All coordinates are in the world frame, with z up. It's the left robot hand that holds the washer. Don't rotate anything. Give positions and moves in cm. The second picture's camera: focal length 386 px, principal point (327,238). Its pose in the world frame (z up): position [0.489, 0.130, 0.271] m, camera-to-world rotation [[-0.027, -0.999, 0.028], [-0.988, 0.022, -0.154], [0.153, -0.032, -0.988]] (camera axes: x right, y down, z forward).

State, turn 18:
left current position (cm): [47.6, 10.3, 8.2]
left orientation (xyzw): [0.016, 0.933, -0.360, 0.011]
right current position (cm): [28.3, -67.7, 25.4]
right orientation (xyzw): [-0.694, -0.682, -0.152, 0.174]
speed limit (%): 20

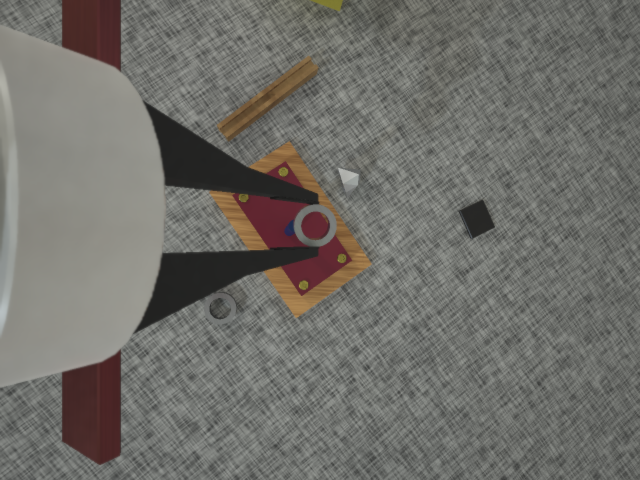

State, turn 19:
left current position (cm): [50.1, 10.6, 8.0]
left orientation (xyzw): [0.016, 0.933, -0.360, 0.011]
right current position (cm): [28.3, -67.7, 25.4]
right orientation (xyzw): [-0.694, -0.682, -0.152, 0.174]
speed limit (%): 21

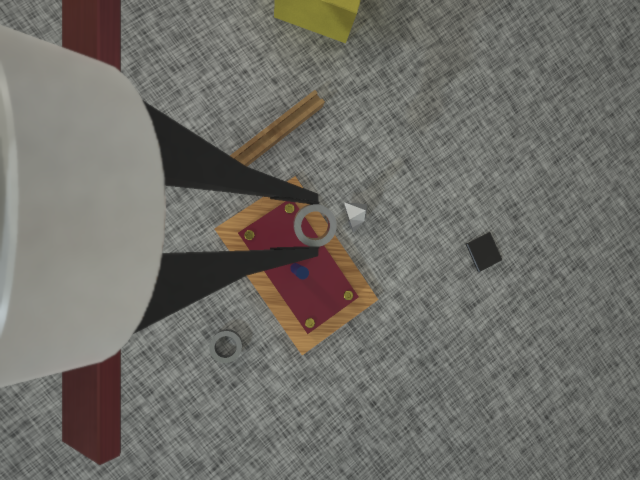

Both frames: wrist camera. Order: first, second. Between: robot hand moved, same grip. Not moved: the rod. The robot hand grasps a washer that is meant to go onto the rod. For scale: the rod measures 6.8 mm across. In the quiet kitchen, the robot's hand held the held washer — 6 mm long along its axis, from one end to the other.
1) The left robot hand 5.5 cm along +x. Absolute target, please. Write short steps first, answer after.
Now at [50.1, 10.6, 8.0]
Move by [5.5, 0.0, 0.0]
x: 50.1 + 5.5 = 55.6
y: 10.6 + 0.0 = 10.6
z: 8.0 + 0.0 = 8.0
=> [55.6, 10.6, 8.0]
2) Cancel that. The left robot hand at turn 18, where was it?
[47.6, 10.3, 8.2]
